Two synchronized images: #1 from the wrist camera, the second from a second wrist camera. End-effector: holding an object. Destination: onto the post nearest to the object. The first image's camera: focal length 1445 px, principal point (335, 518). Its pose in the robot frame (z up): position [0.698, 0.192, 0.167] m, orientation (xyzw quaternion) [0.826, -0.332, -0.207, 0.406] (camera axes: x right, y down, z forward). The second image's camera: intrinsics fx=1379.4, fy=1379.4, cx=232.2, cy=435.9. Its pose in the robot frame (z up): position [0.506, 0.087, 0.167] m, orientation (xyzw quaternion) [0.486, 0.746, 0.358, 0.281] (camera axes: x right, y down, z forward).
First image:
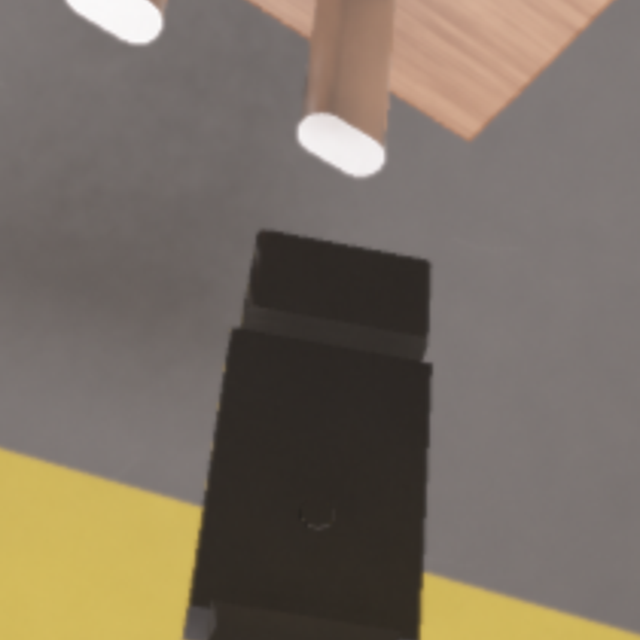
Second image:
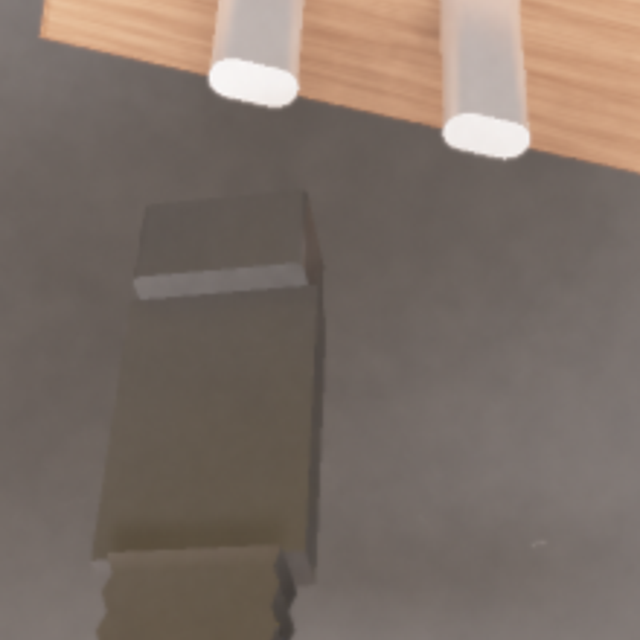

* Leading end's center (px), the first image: (335, 287)
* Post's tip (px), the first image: (341, 144)
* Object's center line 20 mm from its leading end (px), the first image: (320, 433)
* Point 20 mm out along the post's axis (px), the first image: (328, 266)
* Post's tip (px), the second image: (253, 83)
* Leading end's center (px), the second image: (235, 237)
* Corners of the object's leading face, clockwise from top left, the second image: (142, 203), (306, 186), (325, 269), (171, 283)
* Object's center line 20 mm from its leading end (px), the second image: (222, 375)
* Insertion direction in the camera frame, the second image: [0.07, -0.81, 0.58]
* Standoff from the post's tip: 24.4 mm
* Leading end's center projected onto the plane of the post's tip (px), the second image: (249, 93)
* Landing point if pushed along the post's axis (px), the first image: (350, 136)
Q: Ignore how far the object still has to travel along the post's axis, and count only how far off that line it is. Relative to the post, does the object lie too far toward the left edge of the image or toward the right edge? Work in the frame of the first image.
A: It lies too far toward the right edge.
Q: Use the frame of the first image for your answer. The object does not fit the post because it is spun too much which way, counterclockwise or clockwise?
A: counterclockwise
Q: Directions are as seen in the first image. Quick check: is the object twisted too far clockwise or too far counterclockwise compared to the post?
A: counterclockwise
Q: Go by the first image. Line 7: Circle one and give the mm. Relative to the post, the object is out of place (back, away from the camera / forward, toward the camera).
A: Forward, toward the camera, 1.4 mm
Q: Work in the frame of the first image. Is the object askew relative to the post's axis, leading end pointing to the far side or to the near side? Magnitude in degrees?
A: 0°
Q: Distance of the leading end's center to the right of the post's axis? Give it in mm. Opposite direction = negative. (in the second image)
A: -0.3
